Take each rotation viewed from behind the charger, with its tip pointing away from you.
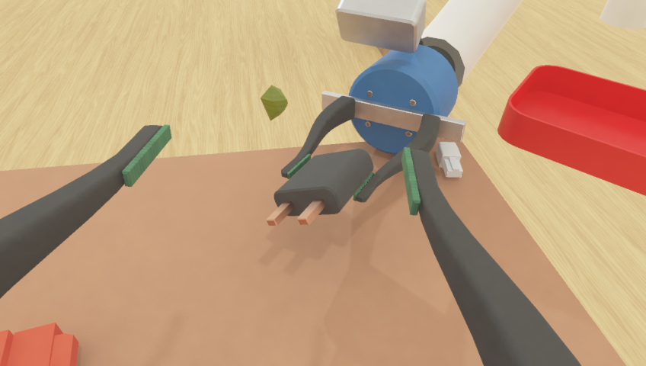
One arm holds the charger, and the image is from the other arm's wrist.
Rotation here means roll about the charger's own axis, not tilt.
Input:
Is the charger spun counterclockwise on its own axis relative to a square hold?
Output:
No
